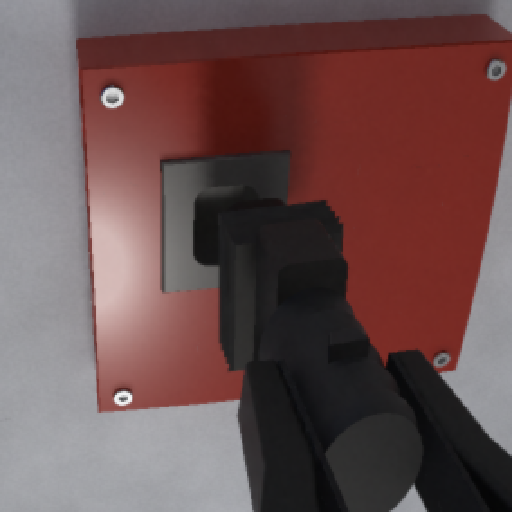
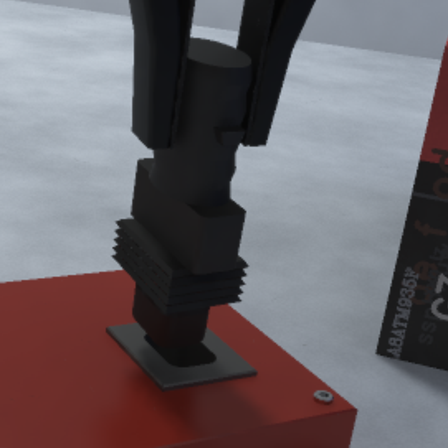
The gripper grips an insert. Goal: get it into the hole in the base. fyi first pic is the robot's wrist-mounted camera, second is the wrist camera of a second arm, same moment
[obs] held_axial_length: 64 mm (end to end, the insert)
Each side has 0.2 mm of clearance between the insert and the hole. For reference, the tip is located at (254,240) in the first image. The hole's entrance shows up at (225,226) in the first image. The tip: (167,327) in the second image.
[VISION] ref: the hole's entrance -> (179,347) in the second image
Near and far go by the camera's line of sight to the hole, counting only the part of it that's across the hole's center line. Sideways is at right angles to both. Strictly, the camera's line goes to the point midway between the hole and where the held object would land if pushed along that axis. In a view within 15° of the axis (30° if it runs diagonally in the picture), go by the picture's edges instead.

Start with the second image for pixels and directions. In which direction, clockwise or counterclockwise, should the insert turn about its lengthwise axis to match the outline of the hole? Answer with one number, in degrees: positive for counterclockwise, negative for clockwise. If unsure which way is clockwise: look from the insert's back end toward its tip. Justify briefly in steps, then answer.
Across its tip, its midline runs from (144,331) to (189,323)
Matched to the hole, that would run from (144,330) to (189,323)
So it's rolled about 1° counterclockwise
Answer: -1
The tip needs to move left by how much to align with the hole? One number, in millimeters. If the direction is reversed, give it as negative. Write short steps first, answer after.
Tip at (167,327), hole at (179,347)
Gap along the axis ≈ 6.2 mm
Pushed straight in, it lands at (164,351)
Its miss has a component of 14.9 px left
Scale that way ≈ 4.31 px/mm
Offset = 14.9 / 4.31 = 3.5 mm
Answer: -3.5
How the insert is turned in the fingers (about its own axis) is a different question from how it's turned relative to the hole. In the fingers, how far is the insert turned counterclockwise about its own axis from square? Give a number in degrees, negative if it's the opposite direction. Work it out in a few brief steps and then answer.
Across its tip, its midline runs from (144,331) to (189,323)
Square in the fingers, that would run from (143,329) to (190,324)
So it's rolled about 6° counterclockwise
Answer: 6
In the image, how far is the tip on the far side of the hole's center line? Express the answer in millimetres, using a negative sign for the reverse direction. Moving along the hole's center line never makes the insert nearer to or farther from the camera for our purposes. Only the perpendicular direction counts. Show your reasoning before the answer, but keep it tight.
The second image: tip at (167,327), hole at (179,347)
The first image: tip at (254,240), hole at (225,226)
Let g be the gap along the axis, d the offset away from the second image's camera, and s the offset to the right in the second image
s ≈ -3.5 mm
In the second image it looks 4.2 mm out along the axis: 0.89 g + 0.46 d = 4.2
In the first image it looks 4.3 mm across the axis (right is positive): -0.76 d - 0.65 s = 4.3
Solving: g = 6.1 mm, d = -2.7 mm
Answer: -2.7
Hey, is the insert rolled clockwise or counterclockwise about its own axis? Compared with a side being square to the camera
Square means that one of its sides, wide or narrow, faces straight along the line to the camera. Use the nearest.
Counterclockwise
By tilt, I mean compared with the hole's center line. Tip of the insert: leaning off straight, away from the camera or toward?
Away
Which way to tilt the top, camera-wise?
Away from the camera.
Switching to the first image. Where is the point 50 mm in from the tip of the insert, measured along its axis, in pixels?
(336,406)
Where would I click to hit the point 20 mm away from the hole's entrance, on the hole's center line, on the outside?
(246,288)
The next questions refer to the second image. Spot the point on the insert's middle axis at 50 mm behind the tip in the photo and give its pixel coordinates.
(199,119)
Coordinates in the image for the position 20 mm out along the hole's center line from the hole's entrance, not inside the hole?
(189,269)
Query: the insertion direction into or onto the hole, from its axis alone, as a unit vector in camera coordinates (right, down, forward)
[-0.09, 0.90, 0.42]
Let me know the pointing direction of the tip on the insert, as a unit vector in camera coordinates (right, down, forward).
[-0.12, 0.86, 0.50]
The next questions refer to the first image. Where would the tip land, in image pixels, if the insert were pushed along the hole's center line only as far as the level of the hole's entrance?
(247,222)
